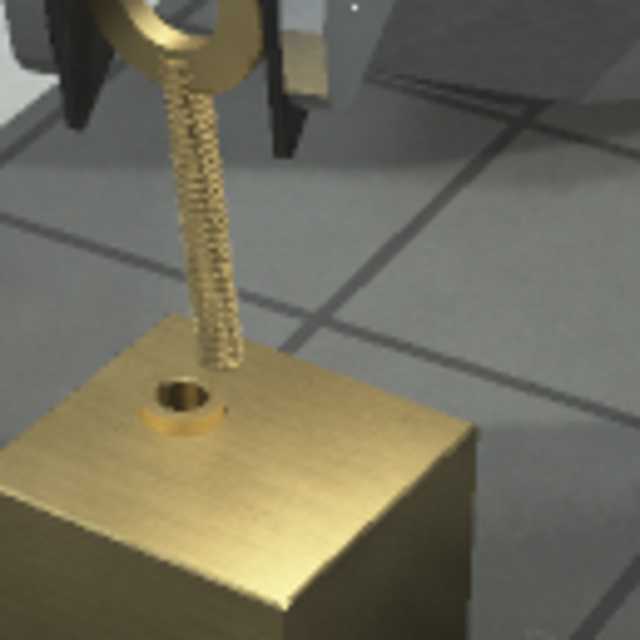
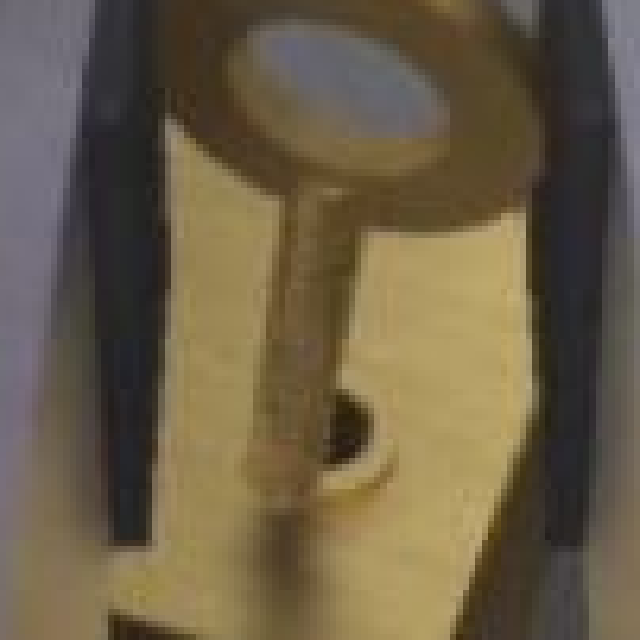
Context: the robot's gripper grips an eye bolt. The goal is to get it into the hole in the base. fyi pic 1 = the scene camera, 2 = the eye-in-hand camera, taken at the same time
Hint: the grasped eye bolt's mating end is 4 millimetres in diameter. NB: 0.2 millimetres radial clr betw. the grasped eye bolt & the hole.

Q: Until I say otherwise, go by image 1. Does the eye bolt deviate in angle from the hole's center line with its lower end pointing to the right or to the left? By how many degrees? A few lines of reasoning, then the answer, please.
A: Lower end at [220, 359]
30 mm back along its center line: [182, 45]
If it were straight, that would be at [217, 48]
The difference has a component of 34.6 px to the left
At about 12.55 px/mm, that's 34.6 / 12.55 = 2.8 mm
Its rear end leans asin(2.8 / 30) = 5° that way, so its lower end points to the right
Final answer: 5° right

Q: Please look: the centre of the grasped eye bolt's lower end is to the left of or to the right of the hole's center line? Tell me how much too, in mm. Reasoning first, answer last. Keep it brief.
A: Lower end at [220, 359], hole at [182, 394]
Gap along the axis ≈ 1.5 mm
Pushed straight in, it lands at [220, 374]
Its miss has a component of 38.4 px to the right
Scale that way ≈ 11.78 px/mm
Offset = 38.4 / 11.78 = 3.3 mm
Final answer: 3.3 mm right

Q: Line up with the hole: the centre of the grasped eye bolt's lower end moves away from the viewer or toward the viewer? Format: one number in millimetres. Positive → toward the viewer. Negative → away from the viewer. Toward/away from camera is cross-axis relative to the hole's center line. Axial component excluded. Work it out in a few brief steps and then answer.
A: Image 1: lower end at [220, 359], hole at [182, 394]
Image 2: lower end at [281, 478], hole at [327, 427]
Let g be the gap along the axis, d the offset away from image 1's camera, and s the offset to the right in image 1
s ≈ 3.3 mm
In image 1 it looks 2.9 mm out along the axis: 0.82 g + 0.57 d = 2.9
In image 2 it looks -2.5 mm out along the axis: 0.49 g - 0.84 d - 0.23 s = -2.5
Solving: g = 1.5 mm, d = 2.9 mm
Final answer: 2.9
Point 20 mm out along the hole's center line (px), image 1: [178, 192]
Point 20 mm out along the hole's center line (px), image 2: [324, 217]
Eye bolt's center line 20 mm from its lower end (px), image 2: [315, 270]
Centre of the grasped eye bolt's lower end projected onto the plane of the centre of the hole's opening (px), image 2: [281, 492]
